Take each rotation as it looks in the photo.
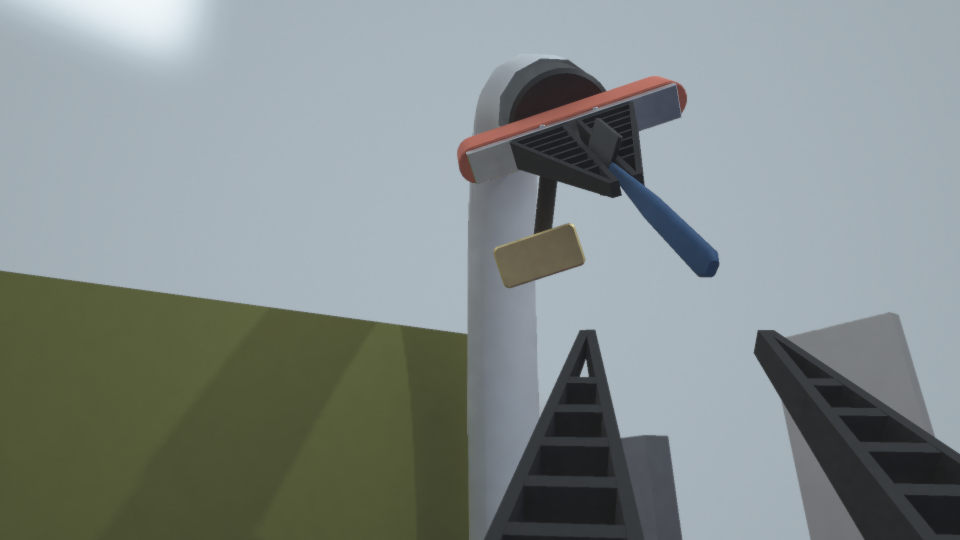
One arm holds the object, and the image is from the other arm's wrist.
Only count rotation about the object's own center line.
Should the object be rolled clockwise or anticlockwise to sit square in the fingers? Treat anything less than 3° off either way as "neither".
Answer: Anticlockwise

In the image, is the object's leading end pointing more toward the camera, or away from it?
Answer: Toward
